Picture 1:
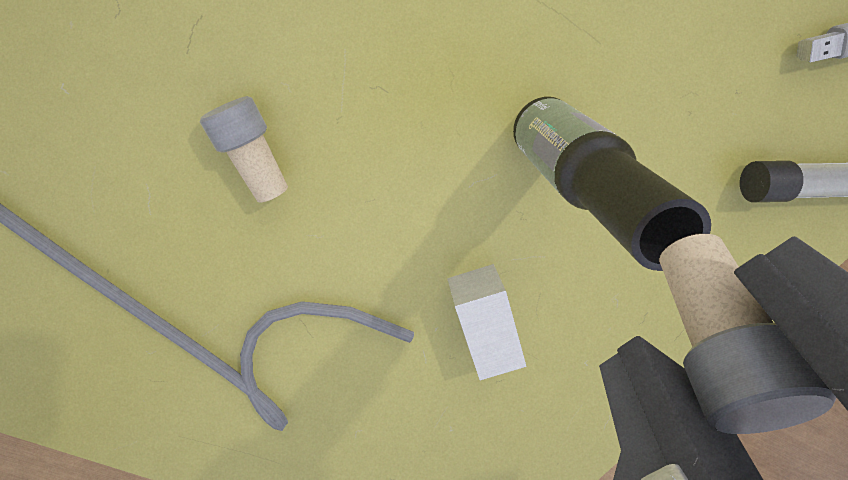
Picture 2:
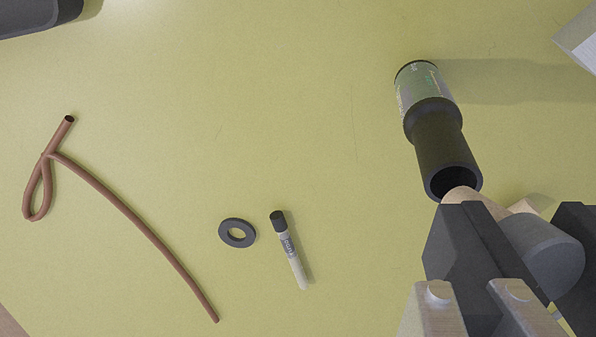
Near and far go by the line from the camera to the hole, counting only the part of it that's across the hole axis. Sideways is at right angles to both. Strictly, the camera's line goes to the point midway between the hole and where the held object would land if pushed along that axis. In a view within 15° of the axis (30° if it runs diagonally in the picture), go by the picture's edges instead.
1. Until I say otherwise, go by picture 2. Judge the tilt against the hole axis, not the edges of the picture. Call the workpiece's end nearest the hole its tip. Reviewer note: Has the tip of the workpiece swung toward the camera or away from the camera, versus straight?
The tip has swung 2° away from the camera.

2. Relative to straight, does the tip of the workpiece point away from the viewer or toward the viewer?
away

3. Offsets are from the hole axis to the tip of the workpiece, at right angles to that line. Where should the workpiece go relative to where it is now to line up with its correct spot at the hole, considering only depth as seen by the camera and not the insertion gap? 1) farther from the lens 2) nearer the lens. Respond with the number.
2

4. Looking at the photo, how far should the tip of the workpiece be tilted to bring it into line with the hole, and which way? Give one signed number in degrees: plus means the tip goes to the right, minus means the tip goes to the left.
23°

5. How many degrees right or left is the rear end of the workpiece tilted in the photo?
23° right.
